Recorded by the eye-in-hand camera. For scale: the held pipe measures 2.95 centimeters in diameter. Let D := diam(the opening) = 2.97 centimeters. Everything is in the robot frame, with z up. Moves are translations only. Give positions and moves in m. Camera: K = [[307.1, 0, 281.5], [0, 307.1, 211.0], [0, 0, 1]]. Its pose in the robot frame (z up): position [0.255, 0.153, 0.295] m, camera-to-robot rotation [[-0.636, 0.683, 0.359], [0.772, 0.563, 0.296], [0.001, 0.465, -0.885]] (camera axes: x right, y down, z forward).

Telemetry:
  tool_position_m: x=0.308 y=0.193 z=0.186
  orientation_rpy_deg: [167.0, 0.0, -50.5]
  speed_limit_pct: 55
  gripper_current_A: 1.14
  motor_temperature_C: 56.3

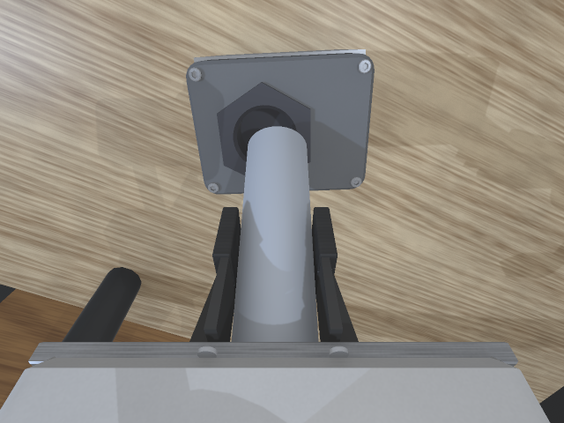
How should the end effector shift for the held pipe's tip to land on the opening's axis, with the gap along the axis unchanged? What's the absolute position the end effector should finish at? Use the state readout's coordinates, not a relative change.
x=0.309 y=0.186 z=0.186
